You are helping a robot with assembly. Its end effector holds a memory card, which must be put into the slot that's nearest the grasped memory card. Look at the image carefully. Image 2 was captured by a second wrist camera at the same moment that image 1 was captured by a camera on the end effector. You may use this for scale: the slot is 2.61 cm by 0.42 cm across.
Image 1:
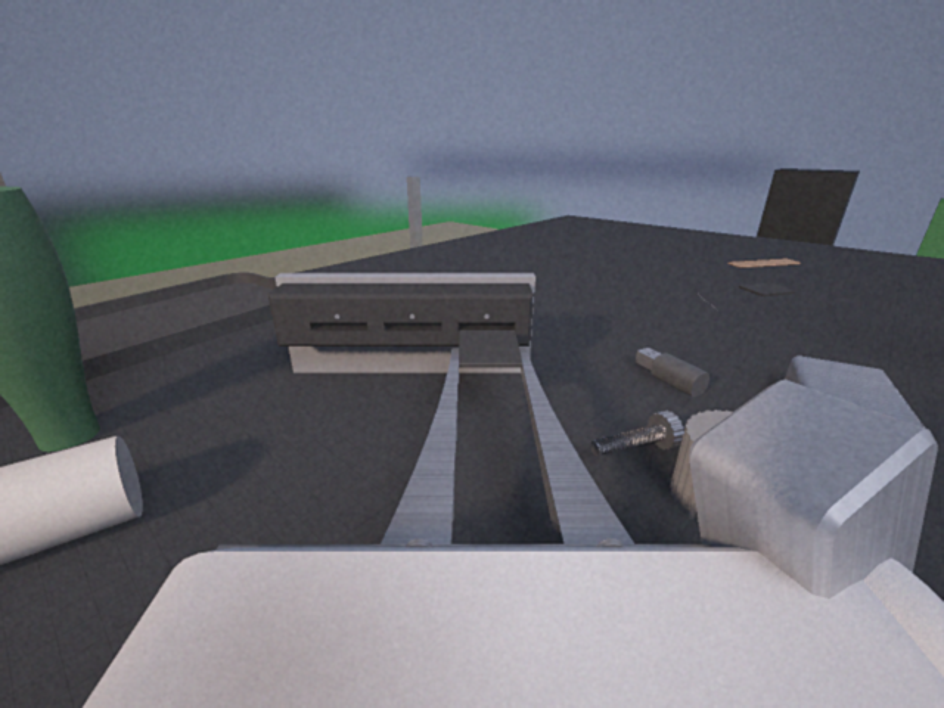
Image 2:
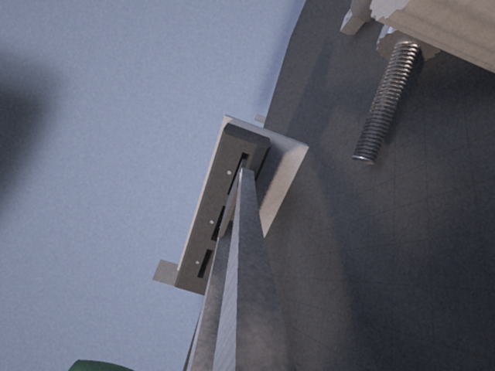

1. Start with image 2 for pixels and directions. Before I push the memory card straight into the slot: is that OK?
Yes. It's lined up and straight, so push it straight in.
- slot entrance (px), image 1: (486, 326)
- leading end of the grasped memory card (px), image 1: (487, 332)
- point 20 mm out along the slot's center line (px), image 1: (488, 344)
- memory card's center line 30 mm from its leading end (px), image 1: (490, 363)
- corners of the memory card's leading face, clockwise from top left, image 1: (459, 330), (514, 330), (514, 334), (459, 334)
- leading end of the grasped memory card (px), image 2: (236, 180)
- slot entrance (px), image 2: (238, 175)
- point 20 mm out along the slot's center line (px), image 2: (234, 192)
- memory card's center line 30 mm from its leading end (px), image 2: (229, 211)
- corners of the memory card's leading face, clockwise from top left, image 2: (242, 158), (246, 160), (231, 200), (227, 199)
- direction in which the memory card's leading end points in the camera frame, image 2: [0.06, -0.42, 0.91]
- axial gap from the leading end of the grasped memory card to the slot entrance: 6.8 mm
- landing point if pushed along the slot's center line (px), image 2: (237, 175)
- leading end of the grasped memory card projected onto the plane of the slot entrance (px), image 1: (486, 326)
